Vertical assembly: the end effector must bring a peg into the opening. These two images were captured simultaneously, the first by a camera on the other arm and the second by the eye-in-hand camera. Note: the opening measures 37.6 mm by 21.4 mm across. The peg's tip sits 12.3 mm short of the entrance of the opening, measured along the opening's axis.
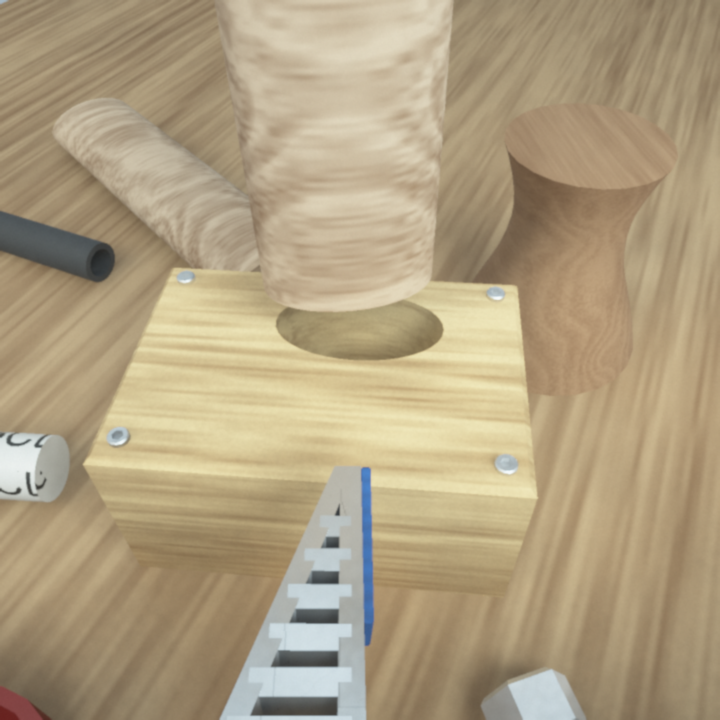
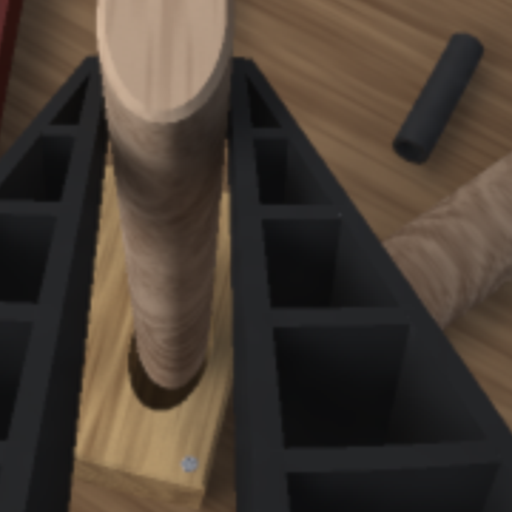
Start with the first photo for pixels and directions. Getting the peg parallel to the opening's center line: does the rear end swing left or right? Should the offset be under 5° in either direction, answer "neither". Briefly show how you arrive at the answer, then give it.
Lower end at (348, 283)
50 mm back along its center line: (337, 38)
If it were straight, that would be at (339, 34)
The difference has a component of 1.9 px left
At about 6.53 px/mm, that's 1.9 / 6.53 = 0.3 mm
Its rear end leans asin(0.3 / 50) = 0° that way
Final answer: neither
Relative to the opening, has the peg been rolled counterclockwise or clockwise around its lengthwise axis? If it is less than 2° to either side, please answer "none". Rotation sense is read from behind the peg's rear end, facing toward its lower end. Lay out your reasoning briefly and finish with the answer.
Across its lower end, its midline runs from (272, 290) to (423, 276)
Matched to the opening, that would run from (273, 279) to (425, 287)
So it's rolled about 12° counterclockwise
Final answer: counterclockwise
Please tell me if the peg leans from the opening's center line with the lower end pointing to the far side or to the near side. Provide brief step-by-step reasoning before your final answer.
If it were straight, the peg would be seen about 50° from end-on
It's seen about 48° from end-on
Its rear end leans 50 - 48 = 2° to the near side, so its lower end points to the far side
Final answer: far side
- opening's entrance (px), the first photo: (359, 325)
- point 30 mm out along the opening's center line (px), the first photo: (356, 211)
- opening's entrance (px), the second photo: (171, 344)
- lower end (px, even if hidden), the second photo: (172, 323)
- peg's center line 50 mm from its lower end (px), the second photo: (171, 250)
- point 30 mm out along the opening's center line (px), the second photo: (173, 309)
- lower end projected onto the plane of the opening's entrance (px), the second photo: (171, 337)
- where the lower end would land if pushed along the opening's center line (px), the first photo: (350, 325)
